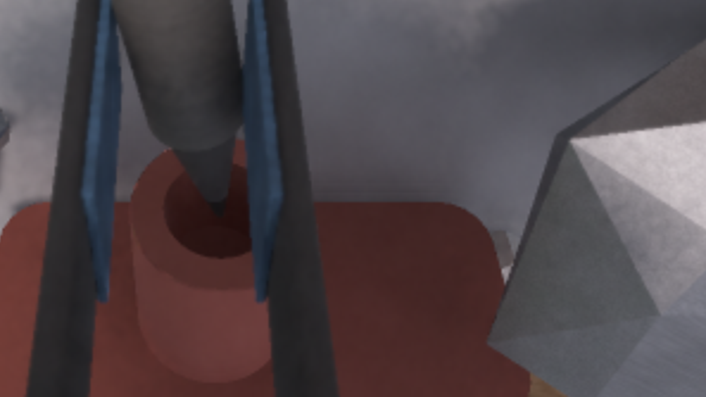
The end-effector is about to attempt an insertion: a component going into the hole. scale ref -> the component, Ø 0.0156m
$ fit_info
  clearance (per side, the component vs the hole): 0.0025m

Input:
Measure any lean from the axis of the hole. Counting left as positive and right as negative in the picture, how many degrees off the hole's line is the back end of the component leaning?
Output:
9°
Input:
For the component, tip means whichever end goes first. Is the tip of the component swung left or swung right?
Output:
It's swung right.
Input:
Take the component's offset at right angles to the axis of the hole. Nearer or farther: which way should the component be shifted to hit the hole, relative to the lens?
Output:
Farther
